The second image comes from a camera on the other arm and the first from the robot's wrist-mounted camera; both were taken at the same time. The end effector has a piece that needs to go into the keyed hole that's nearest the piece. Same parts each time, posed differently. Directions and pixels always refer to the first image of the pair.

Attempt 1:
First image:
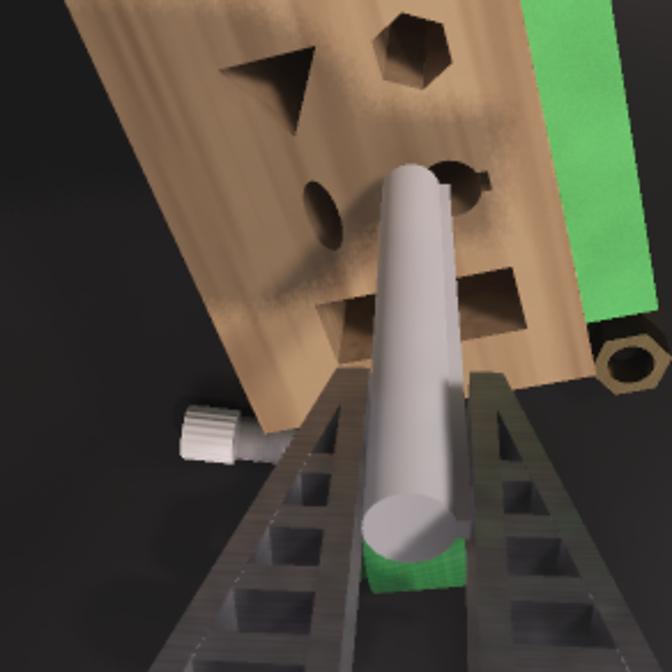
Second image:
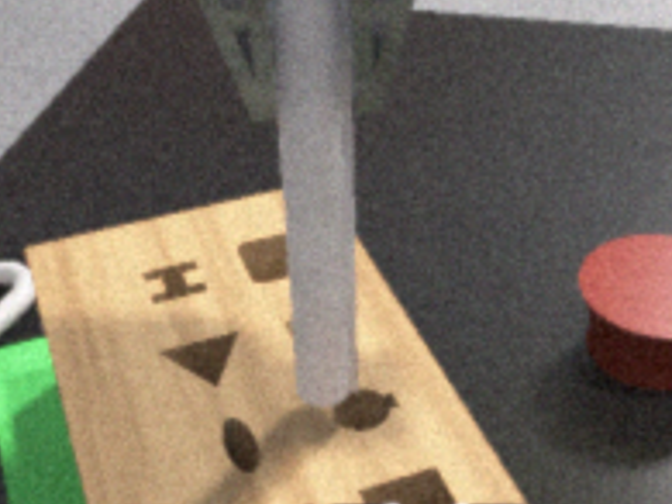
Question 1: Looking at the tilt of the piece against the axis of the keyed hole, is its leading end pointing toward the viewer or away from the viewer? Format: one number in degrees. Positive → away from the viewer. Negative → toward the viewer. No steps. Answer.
+3
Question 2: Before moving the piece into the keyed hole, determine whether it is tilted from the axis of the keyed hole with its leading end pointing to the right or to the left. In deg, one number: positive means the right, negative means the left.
-1
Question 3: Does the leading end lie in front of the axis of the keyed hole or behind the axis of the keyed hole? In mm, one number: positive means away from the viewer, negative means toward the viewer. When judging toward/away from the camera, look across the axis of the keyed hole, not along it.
-2.1
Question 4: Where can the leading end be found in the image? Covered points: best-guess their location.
(411, 190)
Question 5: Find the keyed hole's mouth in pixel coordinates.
(449, 189)
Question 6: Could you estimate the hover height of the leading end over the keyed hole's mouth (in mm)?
4.7 mm

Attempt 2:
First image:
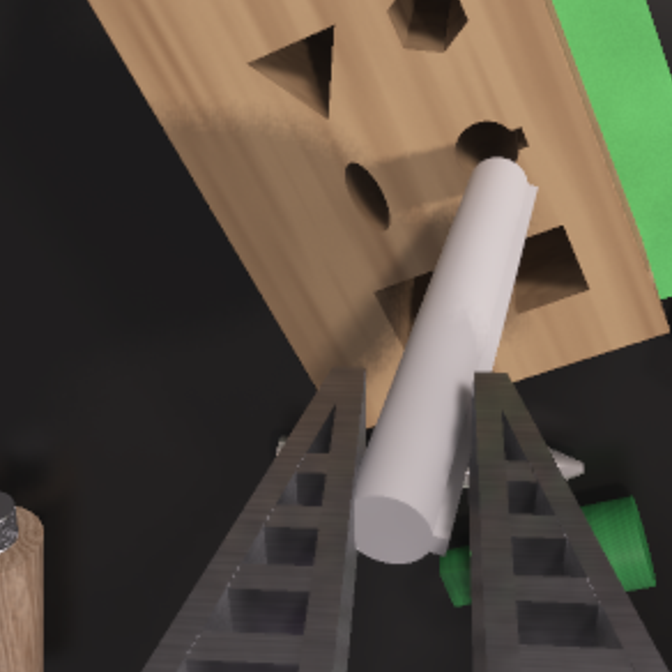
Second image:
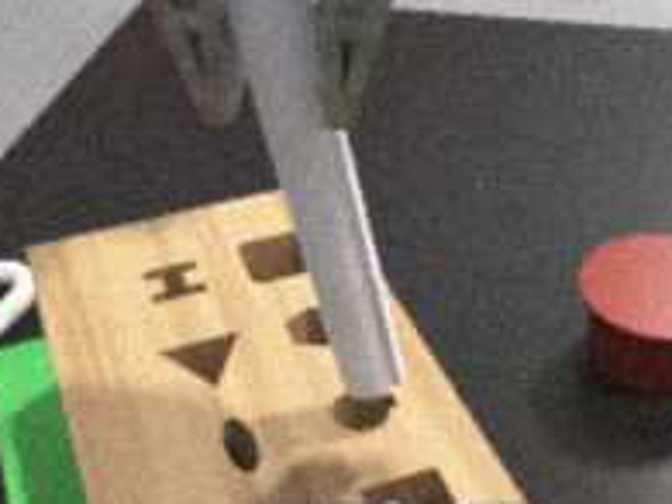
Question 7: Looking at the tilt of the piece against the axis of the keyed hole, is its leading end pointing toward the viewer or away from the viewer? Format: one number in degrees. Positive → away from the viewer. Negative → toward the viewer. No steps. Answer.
-3
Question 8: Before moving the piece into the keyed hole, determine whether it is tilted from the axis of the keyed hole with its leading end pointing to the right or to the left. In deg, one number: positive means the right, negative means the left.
+9
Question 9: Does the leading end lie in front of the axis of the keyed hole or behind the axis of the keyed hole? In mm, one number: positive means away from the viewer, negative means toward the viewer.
+2.2
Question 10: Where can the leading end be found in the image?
(498, 184)
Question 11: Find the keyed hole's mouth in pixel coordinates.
(486, 151)
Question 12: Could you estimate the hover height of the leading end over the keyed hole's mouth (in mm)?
10.5 mm

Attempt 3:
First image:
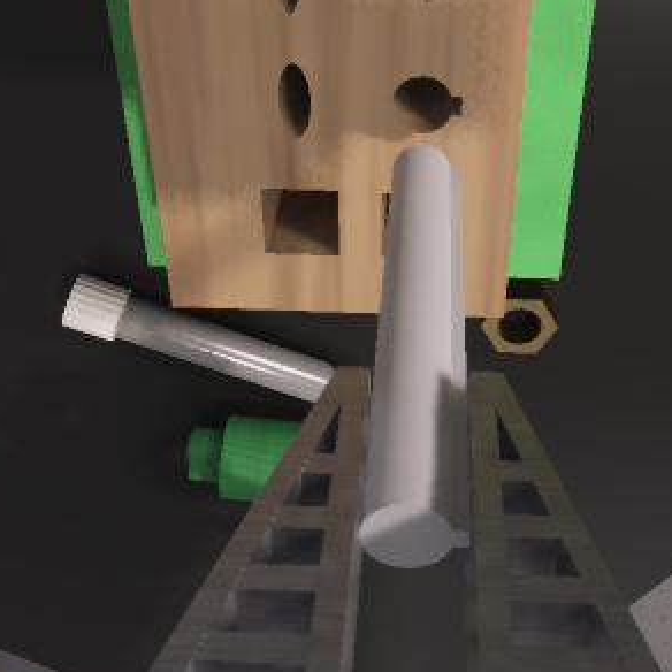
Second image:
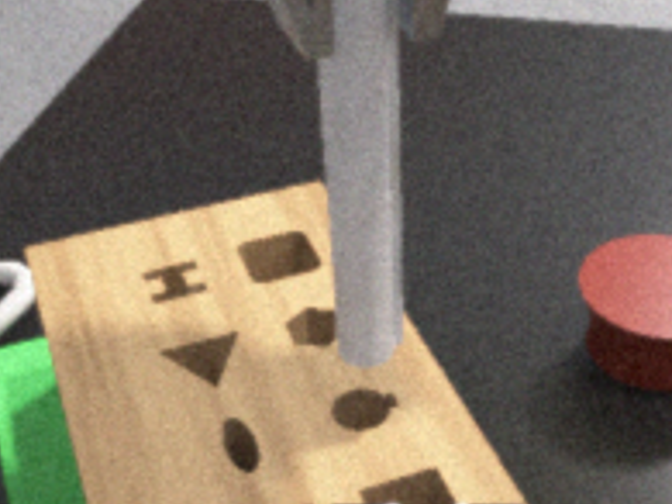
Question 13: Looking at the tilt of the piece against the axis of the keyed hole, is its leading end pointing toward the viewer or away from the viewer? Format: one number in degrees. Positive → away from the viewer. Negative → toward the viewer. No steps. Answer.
0
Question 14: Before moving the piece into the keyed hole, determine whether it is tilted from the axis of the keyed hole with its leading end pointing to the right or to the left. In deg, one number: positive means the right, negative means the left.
0
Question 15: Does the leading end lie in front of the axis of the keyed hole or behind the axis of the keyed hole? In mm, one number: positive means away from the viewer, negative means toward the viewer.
+4.0
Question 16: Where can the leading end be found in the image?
(421, 171)
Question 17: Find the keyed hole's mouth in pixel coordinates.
(422, 105)
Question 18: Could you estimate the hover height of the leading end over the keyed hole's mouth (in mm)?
19.8 mm
